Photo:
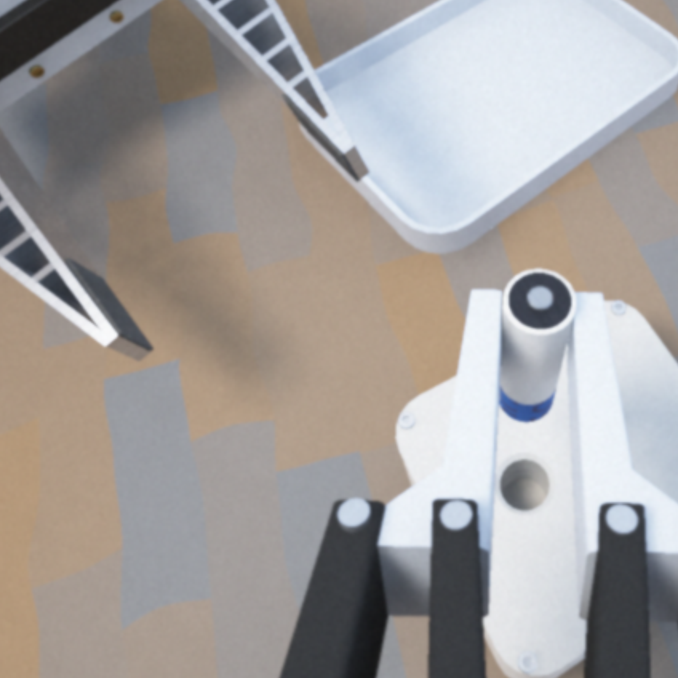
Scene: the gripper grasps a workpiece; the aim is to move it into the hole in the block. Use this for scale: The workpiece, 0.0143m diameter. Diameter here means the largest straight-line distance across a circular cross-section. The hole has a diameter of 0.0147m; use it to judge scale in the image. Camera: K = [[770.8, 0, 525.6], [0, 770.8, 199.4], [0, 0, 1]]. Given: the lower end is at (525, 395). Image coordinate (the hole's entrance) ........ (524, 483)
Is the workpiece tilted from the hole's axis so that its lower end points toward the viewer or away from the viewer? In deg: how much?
0 deg
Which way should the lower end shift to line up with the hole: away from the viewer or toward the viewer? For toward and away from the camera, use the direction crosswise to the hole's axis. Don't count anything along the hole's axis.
Toward
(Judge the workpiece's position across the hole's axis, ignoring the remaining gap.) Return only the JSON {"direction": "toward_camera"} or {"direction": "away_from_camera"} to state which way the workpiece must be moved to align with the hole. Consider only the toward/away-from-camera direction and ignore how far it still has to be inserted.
{"direction": "toward_camera"}
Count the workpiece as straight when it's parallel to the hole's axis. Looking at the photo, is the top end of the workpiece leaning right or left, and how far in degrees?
Right, 2°
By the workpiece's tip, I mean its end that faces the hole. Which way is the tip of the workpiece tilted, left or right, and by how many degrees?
Left, 2 degrees
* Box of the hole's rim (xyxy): [499, 457, 549, 509]
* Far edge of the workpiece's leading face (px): (527, 368)
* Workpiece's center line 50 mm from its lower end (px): (540, 300)
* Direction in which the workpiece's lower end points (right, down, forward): [-0.06, 0.58, 0.81]
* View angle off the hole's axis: 16 deg
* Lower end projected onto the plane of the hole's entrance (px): (522, 452)
